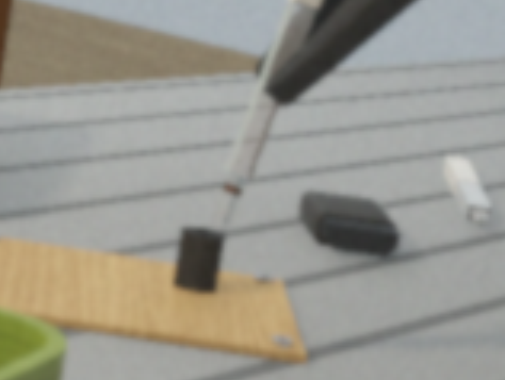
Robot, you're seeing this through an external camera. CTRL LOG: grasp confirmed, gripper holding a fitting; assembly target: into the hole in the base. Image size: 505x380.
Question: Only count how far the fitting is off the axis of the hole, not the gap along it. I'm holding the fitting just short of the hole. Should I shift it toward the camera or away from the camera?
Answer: I should shift it away from the camera.
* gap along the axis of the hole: 12 mm
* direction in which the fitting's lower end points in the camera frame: [-0.36, 0.93, -0.07]
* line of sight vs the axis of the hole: 78°
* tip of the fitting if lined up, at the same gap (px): (211, 185)
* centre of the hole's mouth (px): (203, 231)
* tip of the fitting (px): (217, 229)
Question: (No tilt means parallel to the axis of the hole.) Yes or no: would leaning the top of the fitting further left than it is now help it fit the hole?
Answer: yes
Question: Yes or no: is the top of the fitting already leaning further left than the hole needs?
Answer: no
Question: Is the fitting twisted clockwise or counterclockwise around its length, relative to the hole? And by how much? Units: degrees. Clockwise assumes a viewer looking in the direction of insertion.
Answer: Can't tell exactly from this view: somewhere between 41° clockwise and 35° counterclockwise. A closer look or another angle would help.
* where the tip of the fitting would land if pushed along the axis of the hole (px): (208, 279)
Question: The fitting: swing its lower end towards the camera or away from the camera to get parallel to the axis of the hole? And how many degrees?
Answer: away, 11°
